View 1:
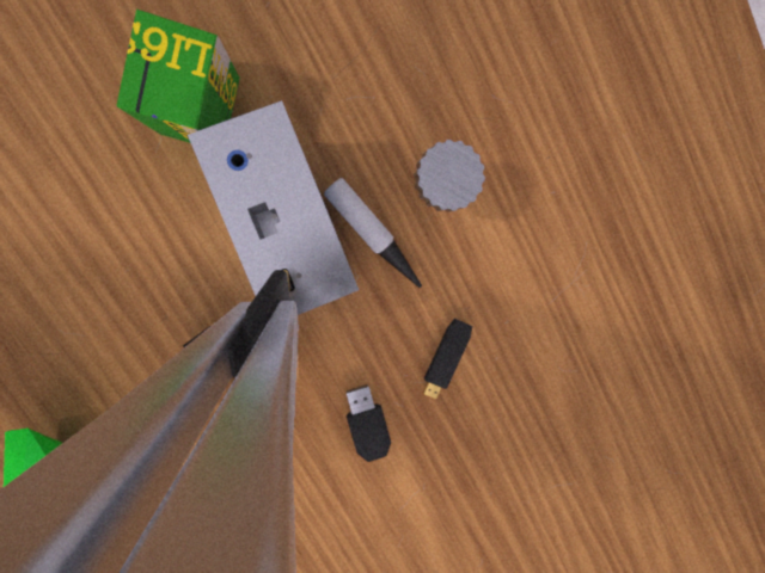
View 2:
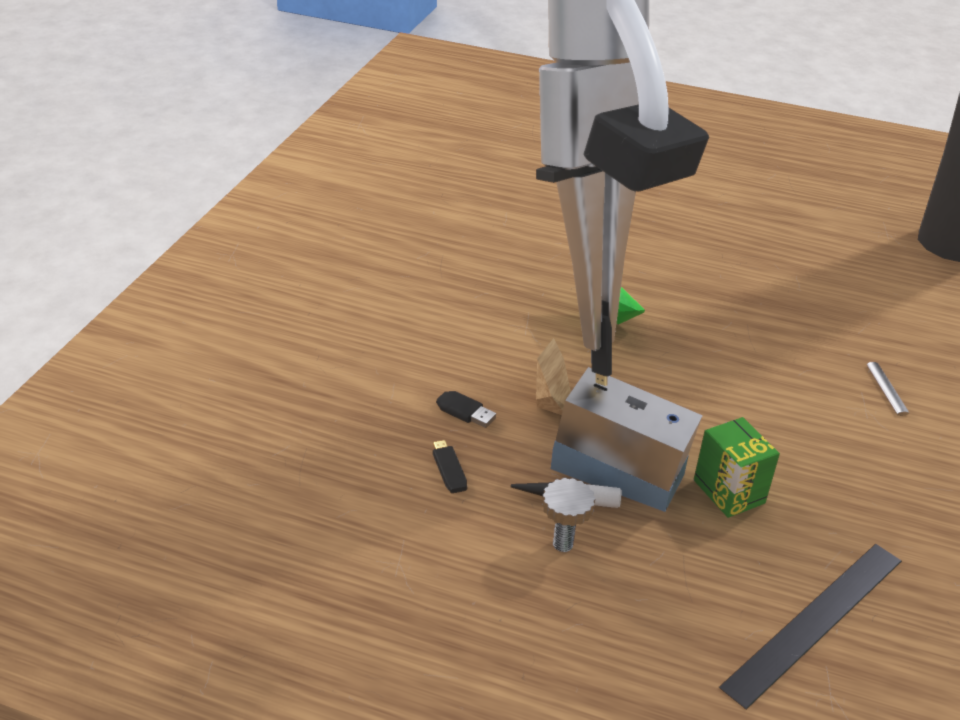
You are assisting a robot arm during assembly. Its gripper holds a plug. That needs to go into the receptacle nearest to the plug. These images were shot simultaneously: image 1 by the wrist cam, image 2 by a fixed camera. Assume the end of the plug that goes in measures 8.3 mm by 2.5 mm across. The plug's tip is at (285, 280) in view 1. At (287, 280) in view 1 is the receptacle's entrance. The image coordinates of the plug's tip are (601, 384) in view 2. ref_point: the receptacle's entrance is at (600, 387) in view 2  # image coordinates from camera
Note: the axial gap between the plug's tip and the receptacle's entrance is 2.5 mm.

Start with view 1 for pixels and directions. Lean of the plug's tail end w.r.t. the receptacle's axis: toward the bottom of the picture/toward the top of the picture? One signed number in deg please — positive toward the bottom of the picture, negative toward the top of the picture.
20
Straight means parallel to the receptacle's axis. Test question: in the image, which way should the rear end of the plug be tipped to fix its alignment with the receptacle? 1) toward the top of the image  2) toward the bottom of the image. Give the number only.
1
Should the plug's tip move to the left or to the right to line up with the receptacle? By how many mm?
right, 0.3 mm
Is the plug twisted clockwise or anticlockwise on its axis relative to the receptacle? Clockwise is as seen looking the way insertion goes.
clockwise
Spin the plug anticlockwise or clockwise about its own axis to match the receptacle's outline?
anticlockwise
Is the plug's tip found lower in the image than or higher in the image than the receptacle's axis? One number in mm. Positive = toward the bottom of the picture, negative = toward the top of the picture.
0.1
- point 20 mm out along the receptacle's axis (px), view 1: (279, 280)
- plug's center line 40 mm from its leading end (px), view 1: (254, 332)
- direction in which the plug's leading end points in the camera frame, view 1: [0.00, -0.37, 0.93]
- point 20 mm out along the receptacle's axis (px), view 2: (607, 362)
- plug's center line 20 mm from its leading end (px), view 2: (601, 352)
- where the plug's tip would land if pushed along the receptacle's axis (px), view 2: (600, 387)
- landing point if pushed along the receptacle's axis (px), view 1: (286, 280)
